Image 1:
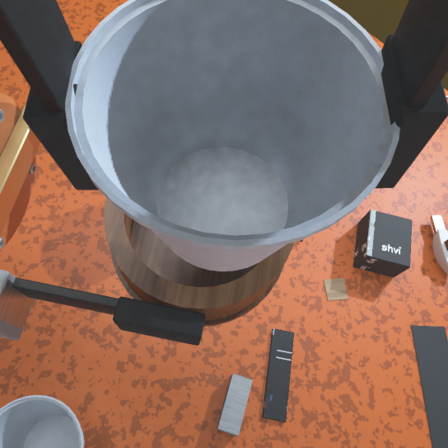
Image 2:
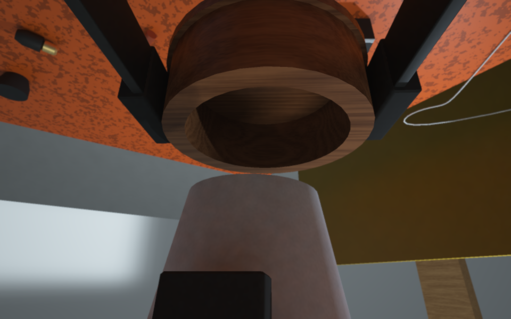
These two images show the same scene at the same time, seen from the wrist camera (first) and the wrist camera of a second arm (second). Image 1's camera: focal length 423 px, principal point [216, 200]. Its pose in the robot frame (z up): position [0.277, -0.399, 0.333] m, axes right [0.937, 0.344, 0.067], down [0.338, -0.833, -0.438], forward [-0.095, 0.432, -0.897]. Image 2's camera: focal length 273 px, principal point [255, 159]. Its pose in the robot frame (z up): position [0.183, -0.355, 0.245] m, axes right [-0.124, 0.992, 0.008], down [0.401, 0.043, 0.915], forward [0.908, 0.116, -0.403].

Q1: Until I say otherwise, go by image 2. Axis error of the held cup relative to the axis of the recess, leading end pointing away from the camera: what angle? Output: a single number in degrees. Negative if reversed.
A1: +1.9
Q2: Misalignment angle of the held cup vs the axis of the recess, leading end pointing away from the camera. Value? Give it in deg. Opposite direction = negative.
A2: +1.9
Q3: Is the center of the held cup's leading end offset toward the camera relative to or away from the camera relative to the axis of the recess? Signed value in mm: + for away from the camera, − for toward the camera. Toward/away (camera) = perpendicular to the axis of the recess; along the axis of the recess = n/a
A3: +6.7
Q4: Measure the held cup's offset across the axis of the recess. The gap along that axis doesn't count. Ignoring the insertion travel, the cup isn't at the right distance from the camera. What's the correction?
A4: Bring it closer to the camera.
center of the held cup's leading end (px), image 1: [222, 204]
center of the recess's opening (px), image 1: [201, 211]
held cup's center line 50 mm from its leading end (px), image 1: [233, 94]
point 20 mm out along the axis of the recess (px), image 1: [203, 183]
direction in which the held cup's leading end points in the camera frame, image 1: [-0.03, 0.42, 0.91]
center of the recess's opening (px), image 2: [266, 138]
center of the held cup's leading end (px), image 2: [253, 197]
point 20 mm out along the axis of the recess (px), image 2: [267, 198]
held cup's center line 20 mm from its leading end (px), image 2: [251, 264]
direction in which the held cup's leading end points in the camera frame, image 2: [0.02, -0.90, 0.43]
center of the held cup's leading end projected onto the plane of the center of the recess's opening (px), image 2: [253, 147]
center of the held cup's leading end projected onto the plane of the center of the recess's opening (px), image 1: [218, 227]
